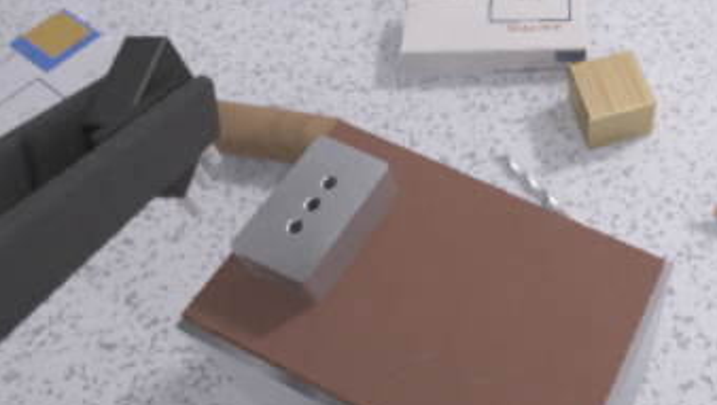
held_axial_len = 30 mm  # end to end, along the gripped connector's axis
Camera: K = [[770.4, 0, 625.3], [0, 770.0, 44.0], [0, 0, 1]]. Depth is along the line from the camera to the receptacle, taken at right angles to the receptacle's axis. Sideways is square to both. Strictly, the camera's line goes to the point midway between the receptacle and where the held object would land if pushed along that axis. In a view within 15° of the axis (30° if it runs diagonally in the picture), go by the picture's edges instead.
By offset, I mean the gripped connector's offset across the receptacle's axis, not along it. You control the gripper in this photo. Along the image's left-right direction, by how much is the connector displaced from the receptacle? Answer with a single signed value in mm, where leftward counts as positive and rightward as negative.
+12.8 mm
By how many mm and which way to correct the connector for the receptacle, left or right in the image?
12.8 mm right
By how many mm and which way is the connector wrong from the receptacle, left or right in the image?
12.8 mm left
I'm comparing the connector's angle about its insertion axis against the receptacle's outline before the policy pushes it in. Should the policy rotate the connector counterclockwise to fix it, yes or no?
No.
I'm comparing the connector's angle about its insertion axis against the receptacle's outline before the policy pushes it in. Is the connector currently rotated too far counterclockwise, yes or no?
Yes.
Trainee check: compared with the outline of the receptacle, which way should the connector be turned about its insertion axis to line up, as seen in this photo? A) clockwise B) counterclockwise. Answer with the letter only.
A
